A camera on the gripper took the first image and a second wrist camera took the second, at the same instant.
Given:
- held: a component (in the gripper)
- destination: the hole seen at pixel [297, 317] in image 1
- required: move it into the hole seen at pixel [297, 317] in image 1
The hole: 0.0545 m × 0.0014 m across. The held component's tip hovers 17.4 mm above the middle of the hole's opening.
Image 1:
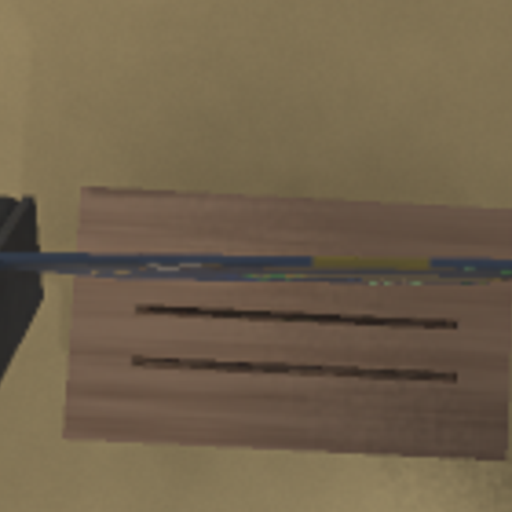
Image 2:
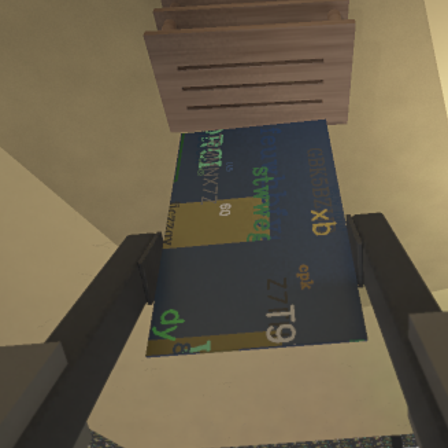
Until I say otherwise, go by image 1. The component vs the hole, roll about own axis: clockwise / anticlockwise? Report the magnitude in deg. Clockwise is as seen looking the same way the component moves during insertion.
anticlockwise, 2°
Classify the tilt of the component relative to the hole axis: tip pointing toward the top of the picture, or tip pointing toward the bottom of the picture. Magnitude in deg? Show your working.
Tip at (297, 279)
50 mm back along its center line: (283, 271)
If it were straight, that would be at (297, 278)
The difference has a component of 7.4 px toward the top of the picture
At about 8.93 px/mm, that's 7.4 / 8.93 = 0.8 mm
Its tail end leans asin(0.8 / 50) = 1° that way, so its tip points toward the bottom of the picture
Final answer: down, 1°
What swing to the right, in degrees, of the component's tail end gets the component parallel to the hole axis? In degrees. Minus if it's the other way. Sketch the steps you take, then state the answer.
Tip at (297, 279)
50 mm back along its center line: (283, 271)
If it were straight, that would be at (297, 278)
The difference has a component of 14.2 px to the left
At about 8.9 px/mm, that's 14.2 / 8.9 = 1.6 mm
Its tail end leans asin(1.6 / 50) = 2° that way, so its tip points to the right
Final answer: 2
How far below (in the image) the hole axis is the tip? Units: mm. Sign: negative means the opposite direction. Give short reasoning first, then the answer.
Tip at (297, 279), hole at (297, 317)
Gap along the axis ≈ 17.4 mm
Pushed straight in, it lands at (297, 279)
Its miss has a component of 38.2 px toward the top of the picture
Scale that way ≈ 5.93 px/mm
Offset = 38.2 / 5.93 = 6.4 mm
Final answer: -6.4
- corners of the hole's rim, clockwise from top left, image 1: (141, 305), (452, 321), (452, 329), (141, 313)
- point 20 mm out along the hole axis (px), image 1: (297, 321)
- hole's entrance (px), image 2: (252, 85)
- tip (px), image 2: (253, 127)
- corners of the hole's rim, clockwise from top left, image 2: (184, 87), (320, 80), (320, 83), (184, 91)
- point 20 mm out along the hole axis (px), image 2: (250, 116)
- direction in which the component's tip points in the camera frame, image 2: [-0.04, -0.75, 0.66]
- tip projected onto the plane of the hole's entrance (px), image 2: (254, 100)
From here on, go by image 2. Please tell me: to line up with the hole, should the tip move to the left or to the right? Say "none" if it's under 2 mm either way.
none
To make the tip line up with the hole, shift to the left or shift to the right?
left
